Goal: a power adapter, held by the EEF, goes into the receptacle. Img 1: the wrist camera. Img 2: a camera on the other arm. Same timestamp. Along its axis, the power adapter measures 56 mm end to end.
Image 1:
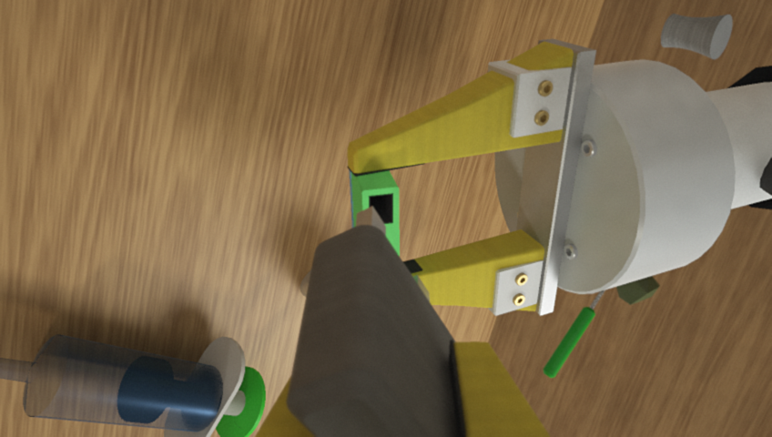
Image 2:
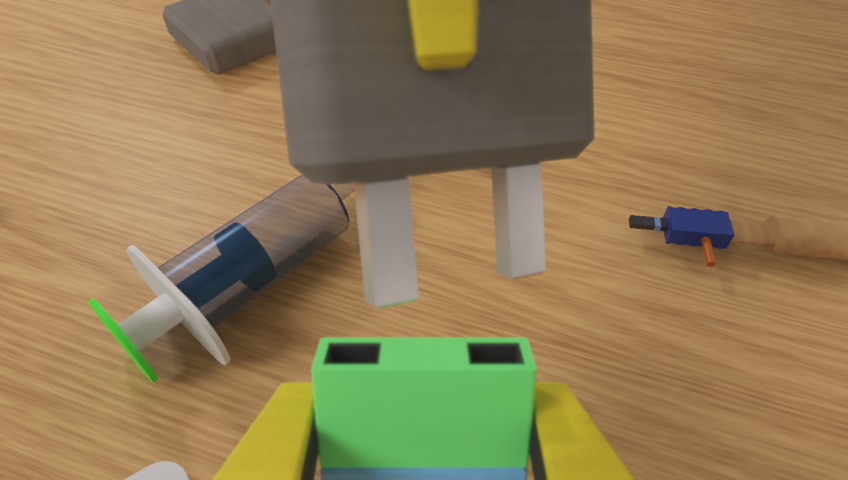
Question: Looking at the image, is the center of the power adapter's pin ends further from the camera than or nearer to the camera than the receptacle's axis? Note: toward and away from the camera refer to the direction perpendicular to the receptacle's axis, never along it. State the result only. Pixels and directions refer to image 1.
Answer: Nearer

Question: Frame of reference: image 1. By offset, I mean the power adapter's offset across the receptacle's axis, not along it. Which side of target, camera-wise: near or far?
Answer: Near.

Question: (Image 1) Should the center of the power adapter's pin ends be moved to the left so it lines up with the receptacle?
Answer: Yes

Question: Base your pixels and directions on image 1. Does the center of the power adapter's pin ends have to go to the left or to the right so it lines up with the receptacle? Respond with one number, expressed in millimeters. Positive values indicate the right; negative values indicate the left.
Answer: -2

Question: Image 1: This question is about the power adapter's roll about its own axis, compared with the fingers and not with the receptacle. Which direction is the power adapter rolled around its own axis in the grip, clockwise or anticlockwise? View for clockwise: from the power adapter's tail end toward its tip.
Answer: Anticlockwise

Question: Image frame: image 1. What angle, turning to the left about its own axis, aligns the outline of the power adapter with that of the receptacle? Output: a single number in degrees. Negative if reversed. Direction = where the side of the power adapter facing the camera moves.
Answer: -28

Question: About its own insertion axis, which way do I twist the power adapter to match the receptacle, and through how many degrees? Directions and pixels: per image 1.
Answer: Clockwise, through 28 degrees.

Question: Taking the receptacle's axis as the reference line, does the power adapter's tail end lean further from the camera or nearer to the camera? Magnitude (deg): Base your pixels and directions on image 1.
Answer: 0 degrees

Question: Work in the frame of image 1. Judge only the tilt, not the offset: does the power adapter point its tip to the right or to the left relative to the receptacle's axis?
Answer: Right

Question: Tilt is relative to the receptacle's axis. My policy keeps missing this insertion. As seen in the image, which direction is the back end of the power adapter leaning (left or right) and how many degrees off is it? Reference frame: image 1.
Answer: Left, 13 degrees

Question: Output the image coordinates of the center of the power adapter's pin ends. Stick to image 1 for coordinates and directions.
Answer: (394, 253)

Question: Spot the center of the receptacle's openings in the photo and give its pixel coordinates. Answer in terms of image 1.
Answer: (382, 247)

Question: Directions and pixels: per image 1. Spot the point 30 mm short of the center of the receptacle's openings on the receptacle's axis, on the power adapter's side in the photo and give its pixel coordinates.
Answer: (410, 321)

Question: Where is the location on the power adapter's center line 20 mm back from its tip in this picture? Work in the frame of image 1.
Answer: (395, 312)

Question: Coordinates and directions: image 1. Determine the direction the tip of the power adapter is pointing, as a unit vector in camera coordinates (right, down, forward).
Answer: [0.00, -0.55, 0.84]

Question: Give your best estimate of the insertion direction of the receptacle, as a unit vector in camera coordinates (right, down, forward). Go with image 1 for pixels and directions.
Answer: [-0.21, -0.47, 0.86]

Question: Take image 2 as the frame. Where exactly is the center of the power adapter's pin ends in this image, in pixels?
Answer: (460, 288)

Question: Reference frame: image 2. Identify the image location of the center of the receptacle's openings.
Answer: (424, 353)

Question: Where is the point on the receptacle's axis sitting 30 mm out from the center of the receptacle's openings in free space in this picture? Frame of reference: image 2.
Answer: (424, 164)

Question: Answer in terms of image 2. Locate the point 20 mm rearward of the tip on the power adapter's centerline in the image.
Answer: (451, 150)

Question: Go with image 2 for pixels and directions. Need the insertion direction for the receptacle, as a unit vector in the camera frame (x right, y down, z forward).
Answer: [0.00, 0.93, 0.38]

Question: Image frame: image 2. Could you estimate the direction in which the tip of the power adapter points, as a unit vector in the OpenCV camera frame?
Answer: [0.07, 0.98, 0.17]

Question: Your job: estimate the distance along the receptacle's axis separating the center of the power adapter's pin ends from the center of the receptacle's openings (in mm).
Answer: 12

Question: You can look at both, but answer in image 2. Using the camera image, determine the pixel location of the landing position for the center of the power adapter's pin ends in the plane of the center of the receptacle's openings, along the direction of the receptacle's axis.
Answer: (458, 356)

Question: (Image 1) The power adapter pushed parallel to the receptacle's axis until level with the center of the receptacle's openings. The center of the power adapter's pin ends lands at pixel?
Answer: (384, 229)
